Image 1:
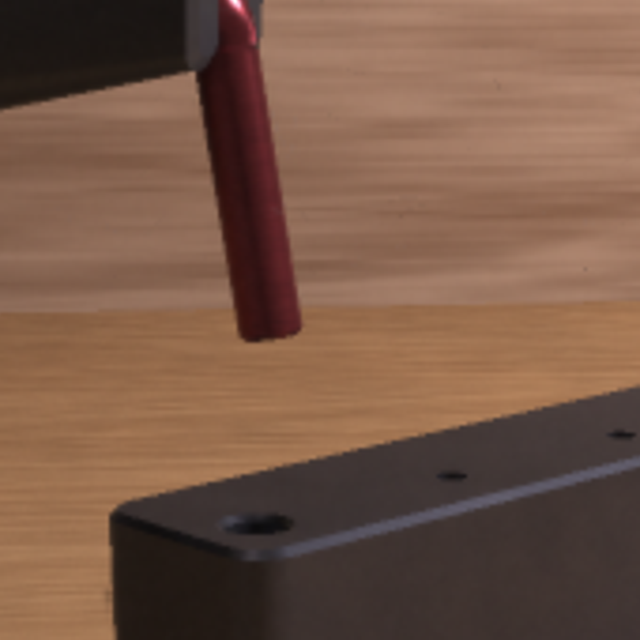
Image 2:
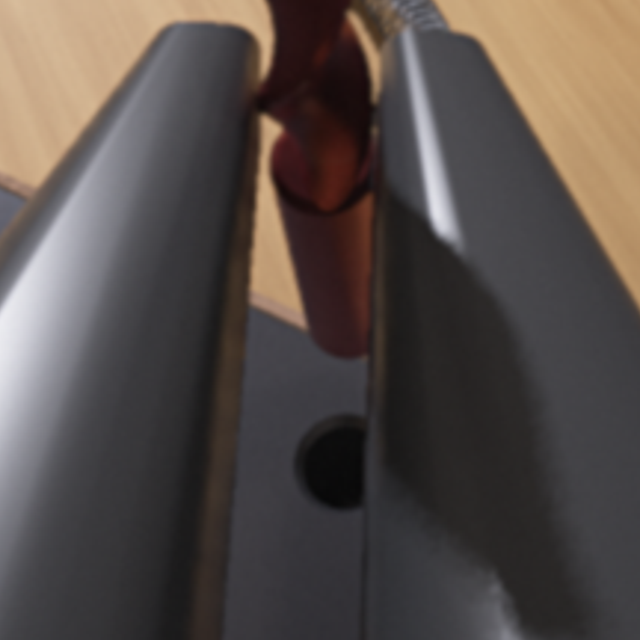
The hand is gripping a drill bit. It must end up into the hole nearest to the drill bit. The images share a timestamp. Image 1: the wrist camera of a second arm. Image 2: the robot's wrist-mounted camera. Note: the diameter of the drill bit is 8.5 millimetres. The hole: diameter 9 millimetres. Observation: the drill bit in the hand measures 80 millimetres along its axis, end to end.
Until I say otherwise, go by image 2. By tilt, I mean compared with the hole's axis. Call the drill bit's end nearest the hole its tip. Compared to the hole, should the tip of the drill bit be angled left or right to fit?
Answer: Left.
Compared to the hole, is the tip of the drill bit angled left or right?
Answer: Right.
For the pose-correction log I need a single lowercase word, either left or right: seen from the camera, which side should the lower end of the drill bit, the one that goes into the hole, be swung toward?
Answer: left
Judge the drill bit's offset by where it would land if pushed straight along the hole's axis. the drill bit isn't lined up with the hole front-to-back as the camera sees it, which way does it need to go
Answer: forward, toward the camera
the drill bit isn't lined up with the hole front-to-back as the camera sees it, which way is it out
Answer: back, away from the camera
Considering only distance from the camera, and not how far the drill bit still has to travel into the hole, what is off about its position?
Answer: It is too far from the camera
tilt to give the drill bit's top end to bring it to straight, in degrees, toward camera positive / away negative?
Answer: -11°
